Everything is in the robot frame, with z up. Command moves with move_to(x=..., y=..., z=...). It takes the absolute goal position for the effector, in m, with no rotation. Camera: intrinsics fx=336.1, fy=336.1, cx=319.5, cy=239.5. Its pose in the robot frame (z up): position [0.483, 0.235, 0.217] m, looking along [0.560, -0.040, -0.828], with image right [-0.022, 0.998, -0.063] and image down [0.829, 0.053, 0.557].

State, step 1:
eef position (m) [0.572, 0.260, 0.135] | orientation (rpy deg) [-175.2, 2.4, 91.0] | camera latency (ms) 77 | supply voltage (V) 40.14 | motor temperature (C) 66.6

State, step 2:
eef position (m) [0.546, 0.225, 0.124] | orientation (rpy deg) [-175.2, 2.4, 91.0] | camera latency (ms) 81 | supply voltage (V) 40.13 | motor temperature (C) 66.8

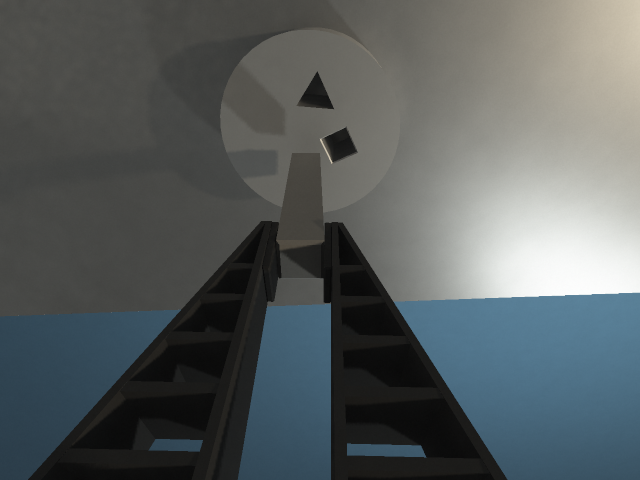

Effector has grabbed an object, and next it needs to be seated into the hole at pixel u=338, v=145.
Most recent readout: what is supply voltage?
40.13 V
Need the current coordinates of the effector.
[0.546, 0.225, 0.124]
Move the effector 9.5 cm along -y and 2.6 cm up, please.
move_to(x=0.546, y=0.130, z=0.150)
